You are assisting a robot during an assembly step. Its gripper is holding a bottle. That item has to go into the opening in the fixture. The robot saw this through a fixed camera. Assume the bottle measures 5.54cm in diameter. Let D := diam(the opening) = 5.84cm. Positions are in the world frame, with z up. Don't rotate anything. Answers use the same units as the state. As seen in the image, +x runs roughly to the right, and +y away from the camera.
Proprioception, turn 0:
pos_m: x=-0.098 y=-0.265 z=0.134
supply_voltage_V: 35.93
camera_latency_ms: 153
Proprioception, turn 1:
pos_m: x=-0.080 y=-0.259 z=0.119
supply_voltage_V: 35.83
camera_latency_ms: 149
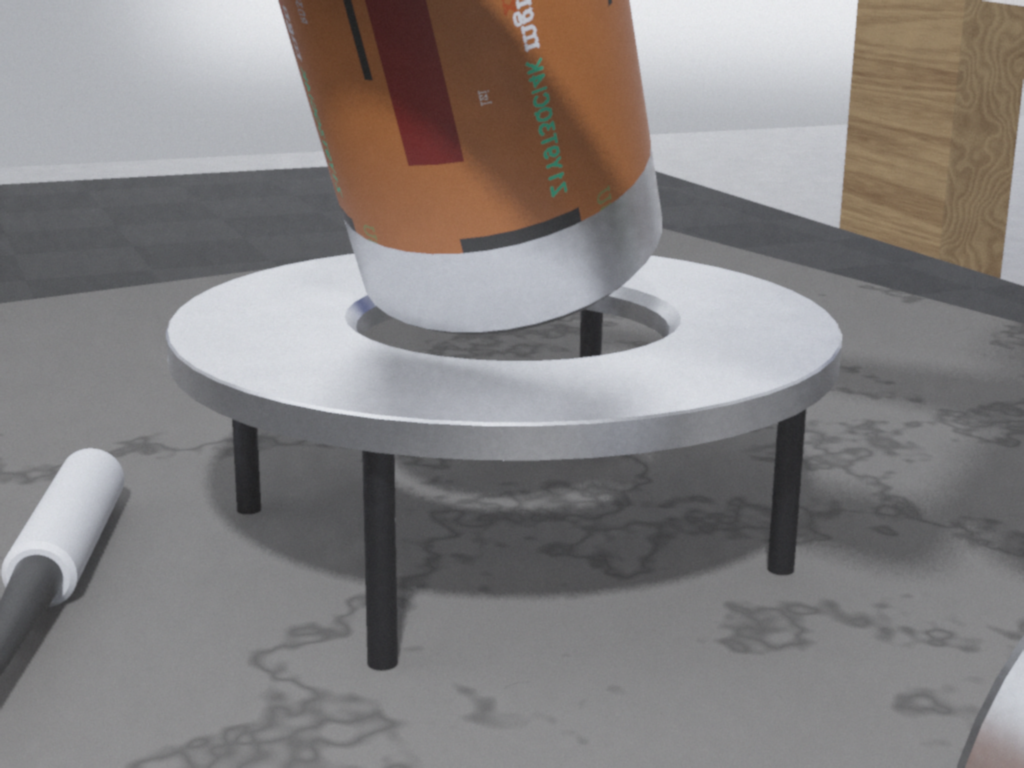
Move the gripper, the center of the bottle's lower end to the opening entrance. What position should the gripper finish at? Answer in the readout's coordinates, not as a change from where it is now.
x=-0.080 y=-0.257 z=0.107
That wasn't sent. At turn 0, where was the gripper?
x=-0.098 y=-0.265 z=0.134
